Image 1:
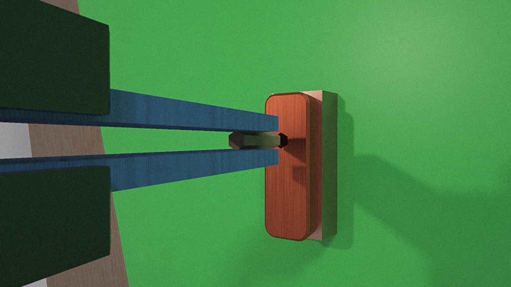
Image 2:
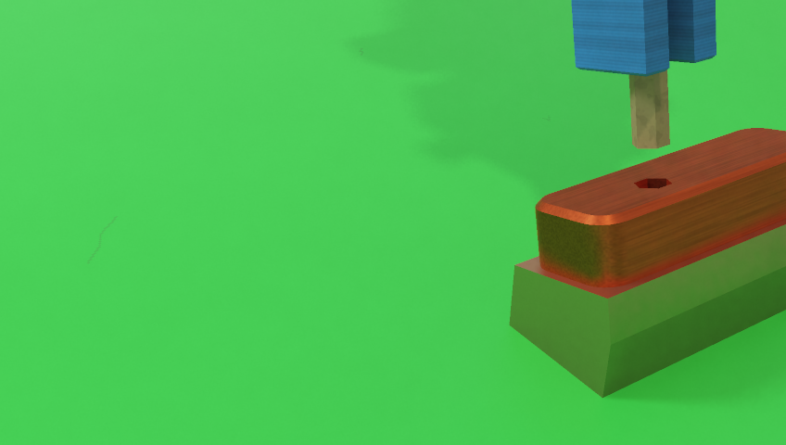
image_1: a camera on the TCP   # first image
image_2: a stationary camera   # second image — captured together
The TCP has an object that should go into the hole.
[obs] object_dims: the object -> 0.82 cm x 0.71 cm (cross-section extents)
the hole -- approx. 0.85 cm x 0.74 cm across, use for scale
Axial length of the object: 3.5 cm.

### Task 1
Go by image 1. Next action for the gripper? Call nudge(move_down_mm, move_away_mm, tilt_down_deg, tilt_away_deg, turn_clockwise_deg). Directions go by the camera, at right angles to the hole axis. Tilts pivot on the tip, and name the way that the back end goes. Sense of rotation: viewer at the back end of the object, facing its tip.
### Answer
nudge(0.1, 0.0, 0, 0, 0)
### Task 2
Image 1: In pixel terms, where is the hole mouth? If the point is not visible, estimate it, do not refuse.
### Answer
x=280, y=140
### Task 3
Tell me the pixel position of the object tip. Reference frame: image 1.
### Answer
x=273, y=140
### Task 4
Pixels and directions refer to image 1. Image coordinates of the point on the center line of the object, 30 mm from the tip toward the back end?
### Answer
x=242, y=140
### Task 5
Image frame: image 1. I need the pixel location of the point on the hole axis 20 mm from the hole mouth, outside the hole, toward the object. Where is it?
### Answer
x=263, y=140
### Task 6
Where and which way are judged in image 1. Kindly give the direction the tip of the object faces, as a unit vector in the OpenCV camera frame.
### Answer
[0.48, -0.01, 0.88]
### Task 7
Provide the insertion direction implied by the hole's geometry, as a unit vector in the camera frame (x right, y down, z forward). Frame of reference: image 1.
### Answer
[0.47, -0.01, 0.88]
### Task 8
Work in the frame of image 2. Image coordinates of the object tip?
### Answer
x=651, y=144
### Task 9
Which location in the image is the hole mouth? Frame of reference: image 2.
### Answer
x=652, y=183
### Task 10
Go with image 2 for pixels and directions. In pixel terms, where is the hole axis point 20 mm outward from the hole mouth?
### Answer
x=648, y=94
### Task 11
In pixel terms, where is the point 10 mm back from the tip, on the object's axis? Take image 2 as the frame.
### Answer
x=649, y=99
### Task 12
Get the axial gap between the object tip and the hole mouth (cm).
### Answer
0.89 cm
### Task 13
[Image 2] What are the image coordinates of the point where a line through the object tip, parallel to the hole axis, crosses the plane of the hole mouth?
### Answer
x=652, y=183
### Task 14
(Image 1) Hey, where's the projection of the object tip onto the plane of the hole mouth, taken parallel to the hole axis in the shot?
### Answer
x=280, y=140
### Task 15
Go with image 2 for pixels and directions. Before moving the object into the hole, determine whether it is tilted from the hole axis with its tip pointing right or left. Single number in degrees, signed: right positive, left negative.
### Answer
0
